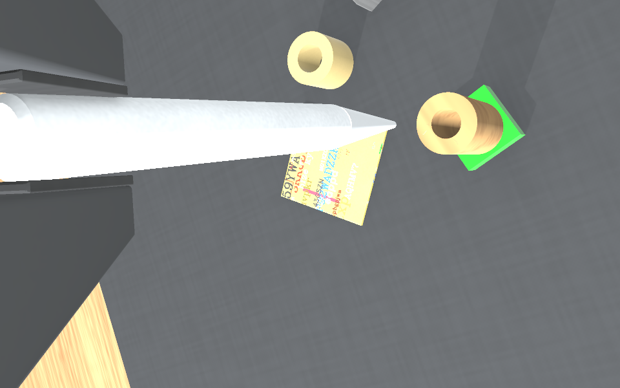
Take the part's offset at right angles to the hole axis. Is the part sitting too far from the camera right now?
Yes
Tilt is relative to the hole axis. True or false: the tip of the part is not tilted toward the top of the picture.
False
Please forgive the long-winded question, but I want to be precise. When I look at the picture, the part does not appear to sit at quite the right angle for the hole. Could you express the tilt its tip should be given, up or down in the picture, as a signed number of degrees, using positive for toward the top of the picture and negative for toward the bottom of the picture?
-3°
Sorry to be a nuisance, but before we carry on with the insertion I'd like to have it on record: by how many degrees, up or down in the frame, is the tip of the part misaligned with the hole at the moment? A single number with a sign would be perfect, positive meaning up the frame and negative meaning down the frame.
+3°
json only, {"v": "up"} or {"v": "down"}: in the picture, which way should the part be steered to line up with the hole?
{"v": "up"}
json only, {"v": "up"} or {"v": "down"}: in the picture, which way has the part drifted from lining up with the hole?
{"v": "down"}
